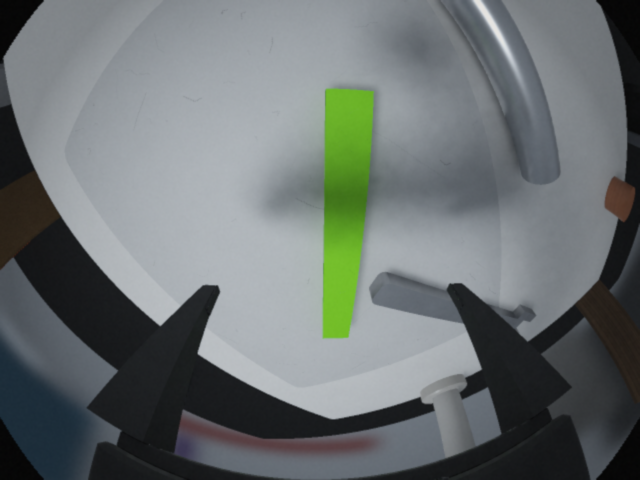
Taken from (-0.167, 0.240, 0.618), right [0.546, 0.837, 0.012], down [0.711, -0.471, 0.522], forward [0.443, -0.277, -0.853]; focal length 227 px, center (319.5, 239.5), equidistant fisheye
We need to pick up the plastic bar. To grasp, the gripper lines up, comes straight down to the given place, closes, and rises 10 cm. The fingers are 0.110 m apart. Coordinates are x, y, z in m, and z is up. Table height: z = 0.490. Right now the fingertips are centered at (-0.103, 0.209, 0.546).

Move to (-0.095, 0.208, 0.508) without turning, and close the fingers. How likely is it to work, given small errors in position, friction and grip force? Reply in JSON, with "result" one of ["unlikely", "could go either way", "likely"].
{"result": "unlikely"}
